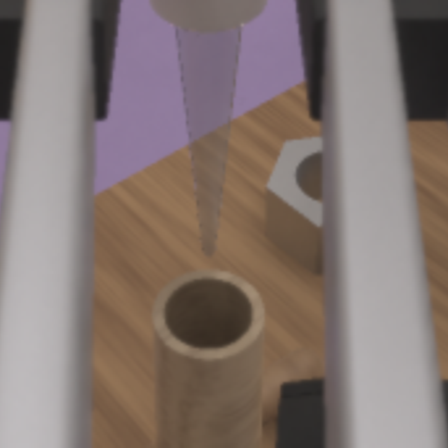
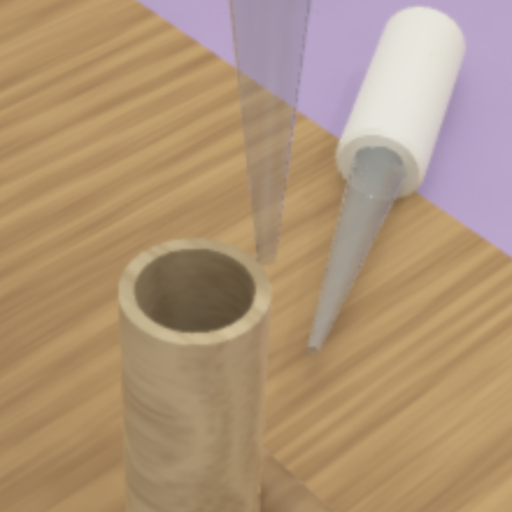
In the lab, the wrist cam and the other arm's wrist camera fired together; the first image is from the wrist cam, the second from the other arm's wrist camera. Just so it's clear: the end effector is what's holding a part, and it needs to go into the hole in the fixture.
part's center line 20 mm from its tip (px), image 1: (208, 163)
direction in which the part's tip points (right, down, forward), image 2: [-0.05, 0.73, 0.68]
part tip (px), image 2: (266, 259)
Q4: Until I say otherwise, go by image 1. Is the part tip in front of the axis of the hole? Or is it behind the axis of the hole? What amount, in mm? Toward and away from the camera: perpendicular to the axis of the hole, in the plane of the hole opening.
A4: 9 mm behind
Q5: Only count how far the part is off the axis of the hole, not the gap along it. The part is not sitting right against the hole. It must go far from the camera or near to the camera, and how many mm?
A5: Near to the camera, by 9 mm.
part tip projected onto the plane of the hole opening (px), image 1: (208, 273)
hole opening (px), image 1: (208, 312)
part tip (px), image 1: (208, 251)
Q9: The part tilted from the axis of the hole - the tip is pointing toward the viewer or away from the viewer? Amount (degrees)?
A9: 2° away
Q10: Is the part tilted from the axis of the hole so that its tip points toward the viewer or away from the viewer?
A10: away
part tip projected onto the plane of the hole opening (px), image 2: (264, 288)
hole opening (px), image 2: (195, 289)
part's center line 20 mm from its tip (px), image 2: (268, 133)
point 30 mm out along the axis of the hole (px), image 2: (197, 99)
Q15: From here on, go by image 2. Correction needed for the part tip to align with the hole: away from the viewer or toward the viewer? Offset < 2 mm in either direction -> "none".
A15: none
